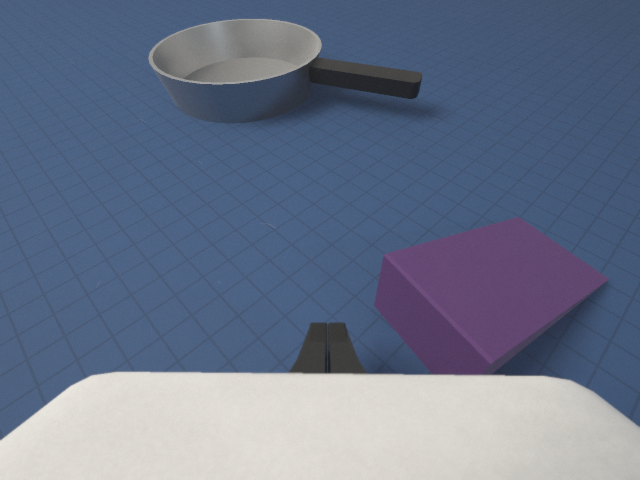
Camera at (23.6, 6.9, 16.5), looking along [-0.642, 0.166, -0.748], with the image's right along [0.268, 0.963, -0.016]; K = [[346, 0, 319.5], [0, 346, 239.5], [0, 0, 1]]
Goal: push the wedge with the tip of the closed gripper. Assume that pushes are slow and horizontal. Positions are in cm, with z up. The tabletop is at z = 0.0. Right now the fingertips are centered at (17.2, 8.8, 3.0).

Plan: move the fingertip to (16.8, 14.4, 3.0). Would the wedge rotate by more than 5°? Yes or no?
No

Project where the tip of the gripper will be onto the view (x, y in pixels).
(442, 294)

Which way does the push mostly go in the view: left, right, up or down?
right

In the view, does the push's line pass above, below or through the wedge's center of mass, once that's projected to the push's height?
Through it
